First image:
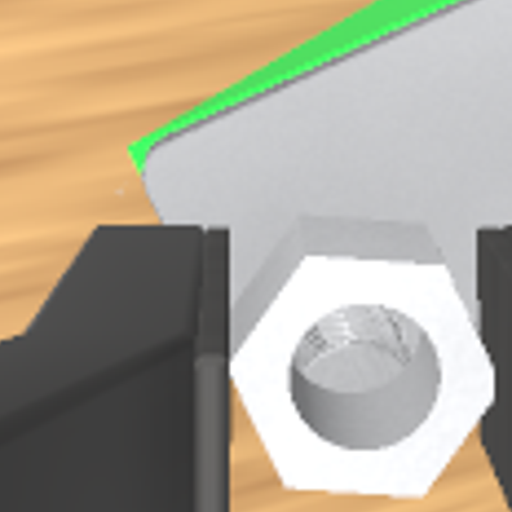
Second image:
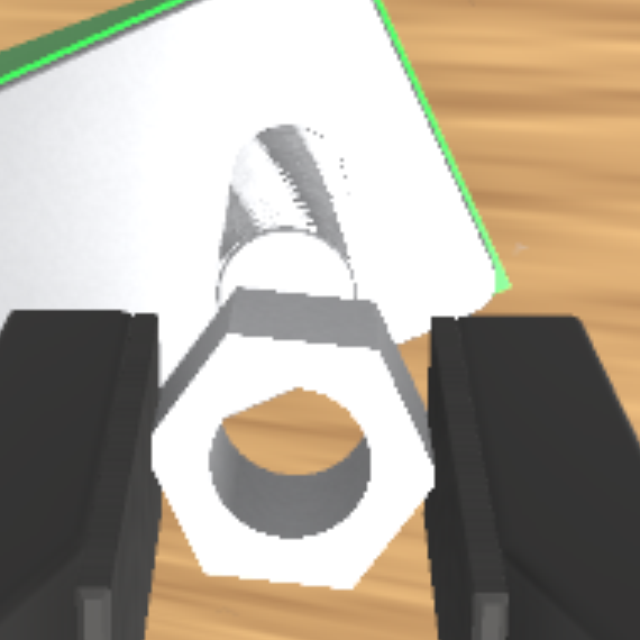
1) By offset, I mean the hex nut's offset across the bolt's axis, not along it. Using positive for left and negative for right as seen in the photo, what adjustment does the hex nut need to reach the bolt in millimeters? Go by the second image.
+0.8 mm

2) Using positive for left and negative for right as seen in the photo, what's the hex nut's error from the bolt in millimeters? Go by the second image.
-0.8 mm

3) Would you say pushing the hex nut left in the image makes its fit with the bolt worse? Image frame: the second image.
No

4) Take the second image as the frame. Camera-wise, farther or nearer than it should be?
Farther
